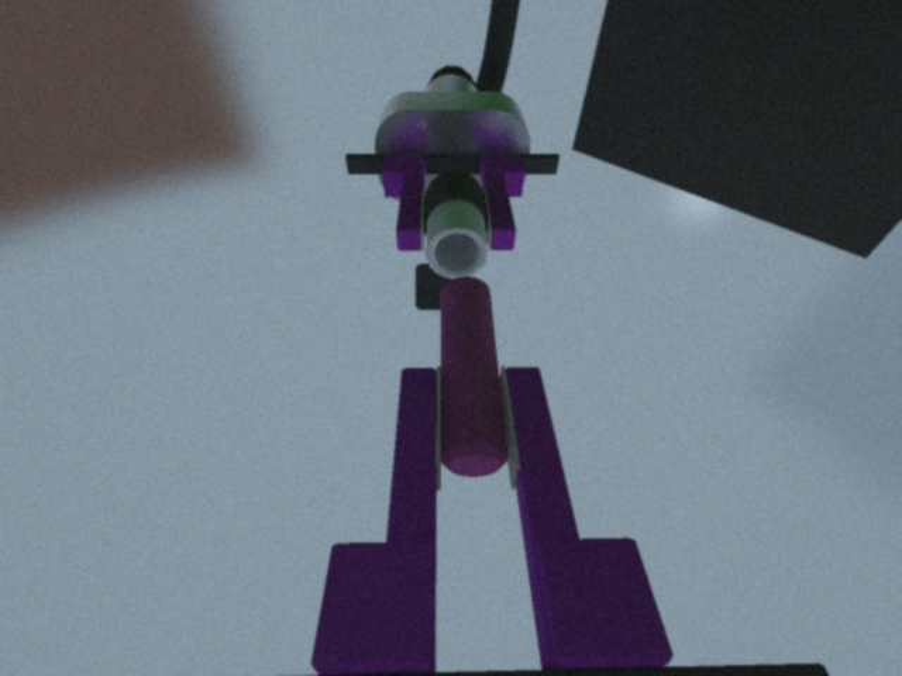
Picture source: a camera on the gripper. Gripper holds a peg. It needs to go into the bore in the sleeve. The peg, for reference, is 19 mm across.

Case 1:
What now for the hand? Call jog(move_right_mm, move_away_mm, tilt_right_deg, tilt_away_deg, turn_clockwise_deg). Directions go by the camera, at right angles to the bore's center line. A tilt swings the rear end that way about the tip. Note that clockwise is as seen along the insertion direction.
jog(-2.7, 1.5, 0, -4, 0)
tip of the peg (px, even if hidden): [465, 291]
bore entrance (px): [456, 254]
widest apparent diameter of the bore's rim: 45 px
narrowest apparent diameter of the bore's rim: 37 px
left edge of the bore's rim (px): [434, 256]
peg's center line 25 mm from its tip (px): [468, 341]
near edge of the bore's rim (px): [455, 235]
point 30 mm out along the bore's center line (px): [459, 301]
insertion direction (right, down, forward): [-0.02, -0.72, 0.69]
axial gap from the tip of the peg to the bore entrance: 26 mm
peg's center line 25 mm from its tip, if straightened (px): [468, 338]
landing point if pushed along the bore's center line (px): [463, 251]
